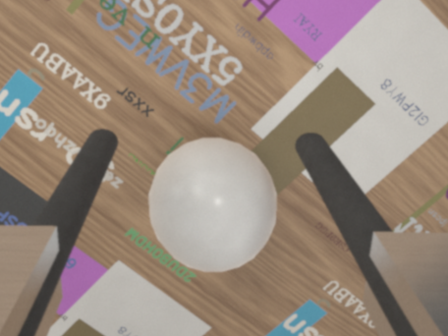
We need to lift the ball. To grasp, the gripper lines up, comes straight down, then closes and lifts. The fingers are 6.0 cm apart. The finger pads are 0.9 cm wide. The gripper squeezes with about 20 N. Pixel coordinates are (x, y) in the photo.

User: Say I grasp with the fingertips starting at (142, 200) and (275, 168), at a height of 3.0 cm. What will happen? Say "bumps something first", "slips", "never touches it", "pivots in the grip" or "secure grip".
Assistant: secure grip
